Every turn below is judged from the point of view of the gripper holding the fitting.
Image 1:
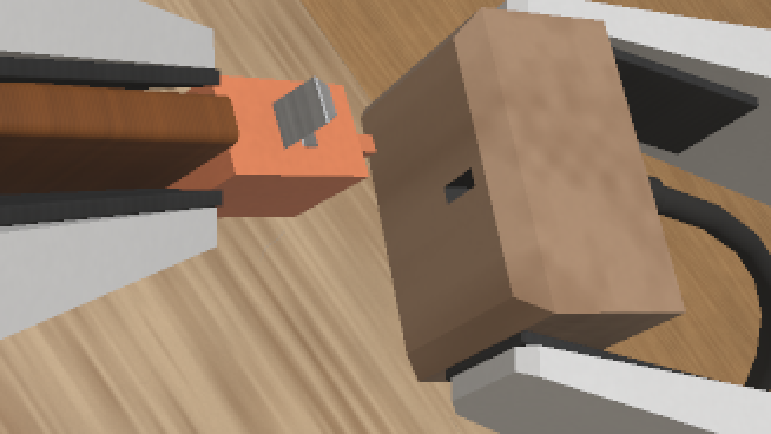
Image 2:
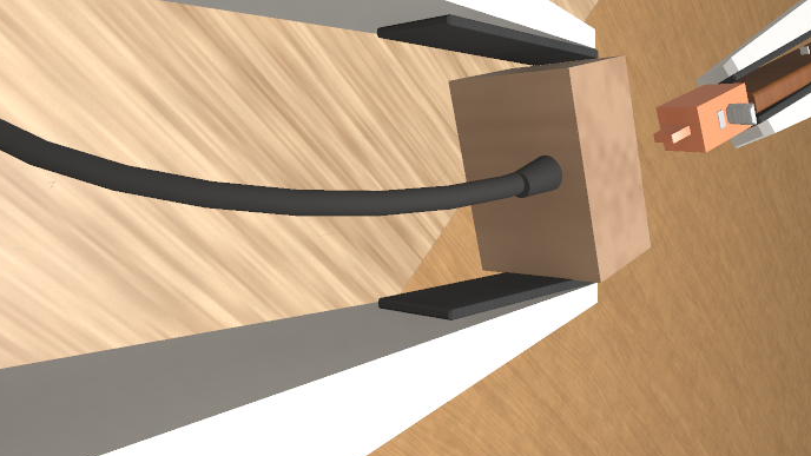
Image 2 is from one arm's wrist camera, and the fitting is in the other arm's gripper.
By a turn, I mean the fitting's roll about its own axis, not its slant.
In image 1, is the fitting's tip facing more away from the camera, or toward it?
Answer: Away
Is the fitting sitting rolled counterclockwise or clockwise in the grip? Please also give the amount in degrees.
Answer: Counterclockwise, 22.4°
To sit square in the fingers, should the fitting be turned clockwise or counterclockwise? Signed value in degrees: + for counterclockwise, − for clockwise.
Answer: -22.4
